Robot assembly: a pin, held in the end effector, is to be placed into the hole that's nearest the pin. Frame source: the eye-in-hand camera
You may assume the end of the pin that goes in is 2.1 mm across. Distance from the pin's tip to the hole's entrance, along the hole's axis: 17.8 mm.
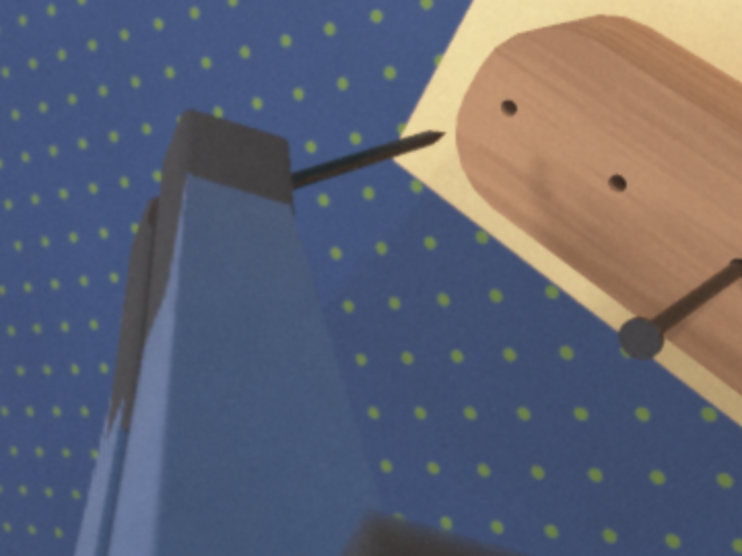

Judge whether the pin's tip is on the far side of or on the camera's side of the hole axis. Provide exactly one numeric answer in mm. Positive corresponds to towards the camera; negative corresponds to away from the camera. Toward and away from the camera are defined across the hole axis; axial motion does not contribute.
0
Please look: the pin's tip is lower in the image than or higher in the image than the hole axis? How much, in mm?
1 mm lower
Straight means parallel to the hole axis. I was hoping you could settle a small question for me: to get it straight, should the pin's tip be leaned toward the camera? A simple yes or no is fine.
No
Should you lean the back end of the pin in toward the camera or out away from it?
toward
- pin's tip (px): (445, 132)
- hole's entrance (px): (508, 108)
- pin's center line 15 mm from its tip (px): (369, 157)
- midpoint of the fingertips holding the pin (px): (207, 196)
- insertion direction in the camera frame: [0.69, -0.16, 0.71]
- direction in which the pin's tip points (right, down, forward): [0.78, -0.19, 0.60]
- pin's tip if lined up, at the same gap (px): (445, 128)
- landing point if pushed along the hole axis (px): (508, 112)
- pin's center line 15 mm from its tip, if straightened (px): (382, 153)
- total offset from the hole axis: 1 mm
